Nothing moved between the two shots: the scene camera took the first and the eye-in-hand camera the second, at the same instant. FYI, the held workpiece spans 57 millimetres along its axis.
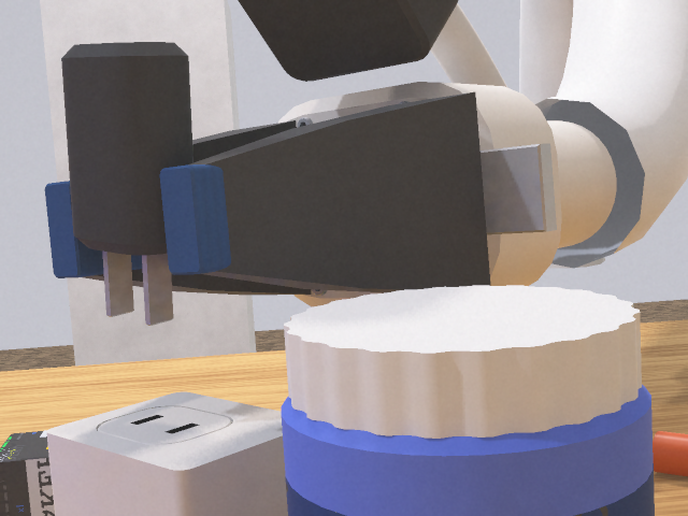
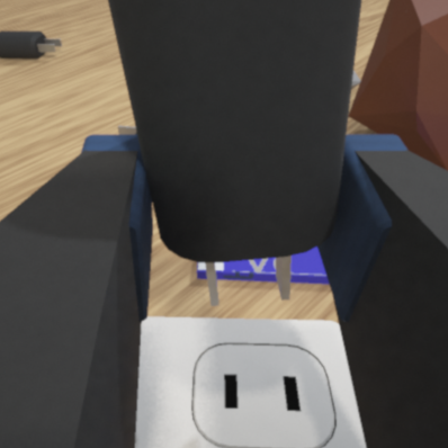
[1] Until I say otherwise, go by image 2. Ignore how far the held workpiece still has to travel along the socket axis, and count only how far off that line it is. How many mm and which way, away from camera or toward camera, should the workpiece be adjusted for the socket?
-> 5.9 mm toward the camera.
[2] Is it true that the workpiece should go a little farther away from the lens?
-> No
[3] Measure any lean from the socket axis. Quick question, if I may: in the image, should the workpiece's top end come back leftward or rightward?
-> It should come back 4° rightward.
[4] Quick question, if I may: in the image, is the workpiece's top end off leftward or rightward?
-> It is off 4° leftward.
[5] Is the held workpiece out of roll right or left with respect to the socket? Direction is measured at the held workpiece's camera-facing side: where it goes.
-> right
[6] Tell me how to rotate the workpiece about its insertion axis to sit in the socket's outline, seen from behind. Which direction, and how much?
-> Clockwise, 4 degrees
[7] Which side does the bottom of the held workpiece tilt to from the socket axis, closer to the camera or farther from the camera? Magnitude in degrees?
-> 0°
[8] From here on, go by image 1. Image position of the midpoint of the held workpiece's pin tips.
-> [139, 318]
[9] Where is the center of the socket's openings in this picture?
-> [164, 423]
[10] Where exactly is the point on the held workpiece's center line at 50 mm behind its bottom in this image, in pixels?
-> [126, 79]
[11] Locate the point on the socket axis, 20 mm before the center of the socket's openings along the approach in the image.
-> [156, 335]
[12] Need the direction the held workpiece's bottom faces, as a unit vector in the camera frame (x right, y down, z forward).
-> [0.02, 0.98, 0.19]
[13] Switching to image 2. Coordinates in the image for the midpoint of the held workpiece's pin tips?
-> [248, 290]
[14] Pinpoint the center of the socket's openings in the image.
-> [261, 392]
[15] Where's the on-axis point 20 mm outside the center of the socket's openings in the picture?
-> [267, 337]
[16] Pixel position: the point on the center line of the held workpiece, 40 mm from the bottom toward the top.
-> [237, 88]
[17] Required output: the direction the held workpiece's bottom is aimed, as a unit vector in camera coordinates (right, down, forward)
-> [0.13, 0.77, 0.62]
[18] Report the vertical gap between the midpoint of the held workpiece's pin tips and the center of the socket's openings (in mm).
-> 25.2 mm
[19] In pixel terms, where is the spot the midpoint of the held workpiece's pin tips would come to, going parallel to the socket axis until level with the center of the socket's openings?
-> [243, 363]
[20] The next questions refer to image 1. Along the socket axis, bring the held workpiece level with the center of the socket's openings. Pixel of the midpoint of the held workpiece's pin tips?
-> [150, 433]
